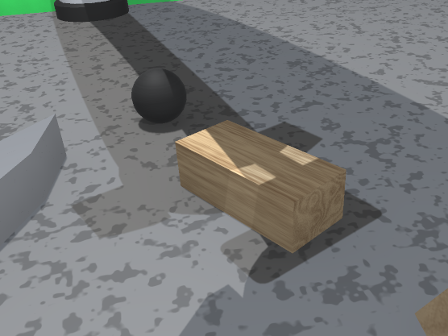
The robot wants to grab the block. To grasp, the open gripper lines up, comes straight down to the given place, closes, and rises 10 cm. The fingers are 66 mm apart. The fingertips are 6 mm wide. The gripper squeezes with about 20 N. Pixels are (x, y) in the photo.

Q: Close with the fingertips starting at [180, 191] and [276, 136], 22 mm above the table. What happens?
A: It's held firmly, and lifts cleanly.
